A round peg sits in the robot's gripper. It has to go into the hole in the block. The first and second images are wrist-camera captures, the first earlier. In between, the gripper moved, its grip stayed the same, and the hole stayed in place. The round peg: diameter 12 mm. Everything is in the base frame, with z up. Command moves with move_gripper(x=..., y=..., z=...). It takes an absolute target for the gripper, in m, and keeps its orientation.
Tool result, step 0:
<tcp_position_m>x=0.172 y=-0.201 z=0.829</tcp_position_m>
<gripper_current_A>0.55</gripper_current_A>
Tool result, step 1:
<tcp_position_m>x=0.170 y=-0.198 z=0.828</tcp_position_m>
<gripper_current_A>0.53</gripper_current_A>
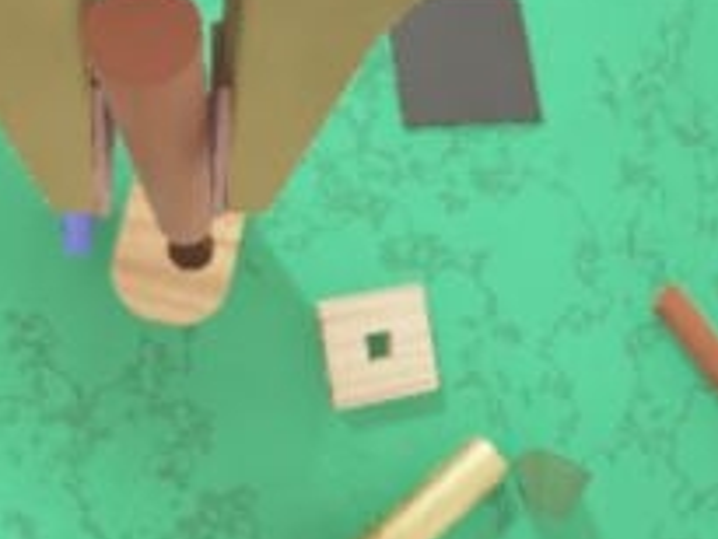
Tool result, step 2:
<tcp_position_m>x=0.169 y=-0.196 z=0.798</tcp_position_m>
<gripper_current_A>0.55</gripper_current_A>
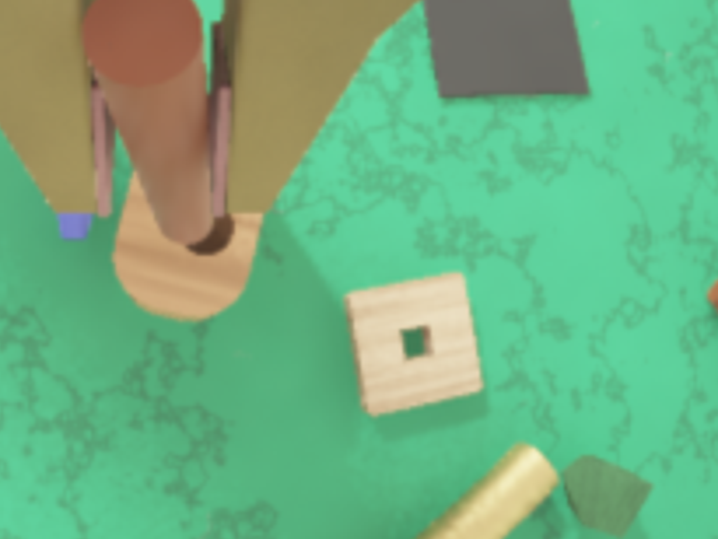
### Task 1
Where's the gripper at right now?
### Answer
x=0.169 y=-0.196 z=0.798

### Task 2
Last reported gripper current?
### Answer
0.55 A
